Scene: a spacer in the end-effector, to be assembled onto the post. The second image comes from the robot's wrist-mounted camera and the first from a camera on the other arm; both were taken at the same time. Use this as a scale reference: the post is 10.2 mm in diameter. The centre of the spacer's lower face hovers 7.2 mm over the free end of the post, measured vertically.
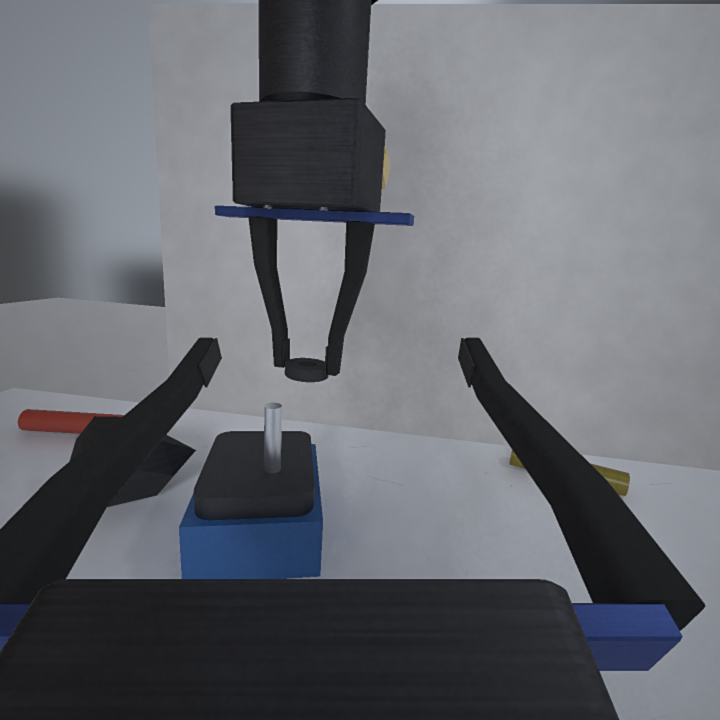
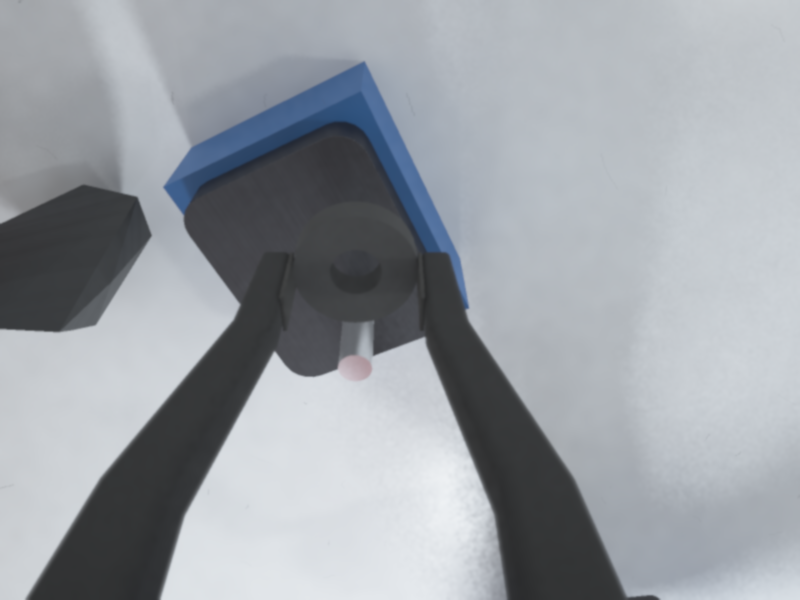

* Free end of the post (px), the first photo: (273, 405)
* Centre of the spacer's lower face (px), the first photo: (306, 375)
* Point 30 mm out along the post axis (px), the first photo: (273, 356)
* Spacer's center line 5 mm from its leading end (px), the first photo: (307, 368)
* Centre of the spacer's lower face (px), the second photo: (356, 255)
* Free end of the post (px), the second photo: (355, 368)
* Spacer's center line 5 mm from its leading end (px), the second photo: (356, 265)
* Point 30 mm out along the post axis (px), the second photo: (350, 445)
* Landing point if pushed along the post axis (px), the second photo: (357, 241)
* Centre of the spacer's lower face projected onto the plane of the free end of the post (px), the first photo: (306, 385)

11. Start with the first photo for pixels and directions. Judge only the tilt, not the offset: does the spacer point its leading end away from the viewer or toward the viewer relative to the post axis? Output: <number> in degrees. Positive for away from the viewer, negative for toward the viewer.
1

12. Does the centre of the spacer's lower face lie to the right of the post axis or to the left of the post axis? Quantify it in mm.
Right, 20 mm

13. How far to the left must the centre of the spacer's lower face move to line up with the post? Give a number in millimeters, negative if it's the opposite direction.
20

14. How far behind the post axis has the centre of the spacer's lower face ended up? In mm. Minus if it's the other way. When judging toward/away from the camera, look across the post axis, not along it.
38

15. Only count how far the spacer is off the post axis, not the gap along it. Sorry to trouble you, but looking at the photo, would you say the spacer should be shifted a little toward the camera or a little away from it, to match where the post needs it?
toward
